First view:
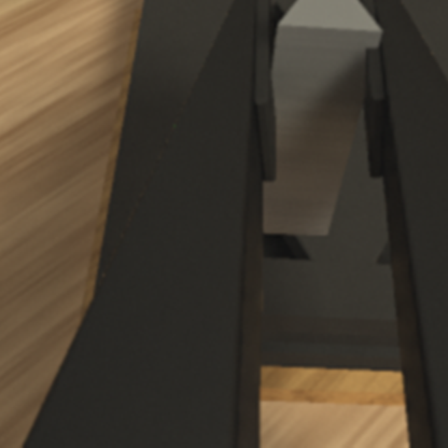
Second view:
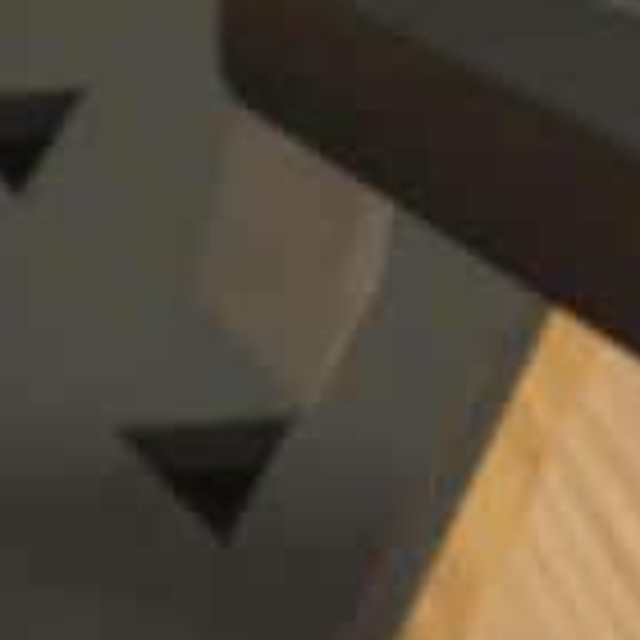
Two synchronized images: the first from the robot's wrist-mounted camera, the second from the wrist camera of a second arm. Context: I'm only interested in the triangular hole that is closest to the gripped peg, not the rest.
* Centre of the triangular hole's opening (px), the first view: (274, 237)
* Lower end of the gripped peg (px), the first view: (288, 213)
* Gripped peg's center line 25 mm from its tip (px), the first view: (304, 132)
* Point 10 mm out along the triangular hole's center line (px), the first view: (279, 206)
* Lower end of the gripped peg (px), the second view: (295, 331)
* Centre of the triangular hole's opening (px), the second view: (210, 460)
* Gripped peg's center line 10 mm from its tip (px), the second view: (315, 243)
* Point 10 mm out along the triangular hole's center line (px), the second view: (216, 373)
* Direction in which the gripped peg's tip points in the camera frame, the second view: [-0.08, 0.67, 0.74]
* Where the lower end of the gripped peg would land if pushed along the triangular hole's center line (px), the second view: (281, 476)
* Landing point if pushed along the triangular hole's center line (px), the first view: (278, 264)

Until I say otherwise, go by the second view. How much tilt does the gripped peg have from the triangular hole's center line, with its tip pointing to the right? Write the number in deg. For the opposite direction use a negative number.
-5

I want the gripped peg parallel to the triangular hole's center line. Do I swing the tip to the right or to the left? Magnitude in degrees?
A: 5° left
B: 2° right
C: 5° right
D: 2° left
C

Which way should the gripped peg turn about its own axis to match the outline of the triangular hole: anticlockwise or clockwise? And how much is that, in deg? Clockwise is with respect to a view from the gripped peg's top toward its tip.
0°

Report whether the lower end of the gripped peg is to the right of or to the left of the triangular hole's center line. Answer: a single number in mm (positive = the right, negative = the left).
5.4

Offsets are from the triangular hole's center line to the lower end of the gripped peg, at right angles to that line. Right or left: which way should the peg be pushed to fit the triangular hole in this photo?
It should be pushed to the left.

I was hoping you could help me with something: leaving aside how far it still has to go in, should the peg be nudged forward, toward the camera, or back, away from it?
back
